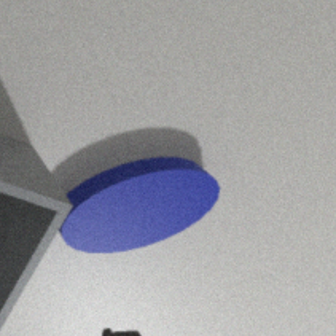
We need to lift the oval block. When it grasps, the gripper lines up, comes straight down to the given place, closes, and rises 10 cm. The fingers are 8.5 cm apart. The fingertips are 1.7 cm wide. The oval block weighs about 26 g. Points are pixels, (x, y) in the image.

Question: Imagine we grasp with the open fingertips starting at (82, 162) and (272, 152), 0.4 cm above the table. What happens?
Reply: A finger catches its edge, and pushes it aside.
